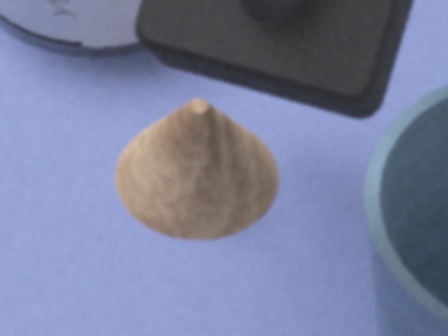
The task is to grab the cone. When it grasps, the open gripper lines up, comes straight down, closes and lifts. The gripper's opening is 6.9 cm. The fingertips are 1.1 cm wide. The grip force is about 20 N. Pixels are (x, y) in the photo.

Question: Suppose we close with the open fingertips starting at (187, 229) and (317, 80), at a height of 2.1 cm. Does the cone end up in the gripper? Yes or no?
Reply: No
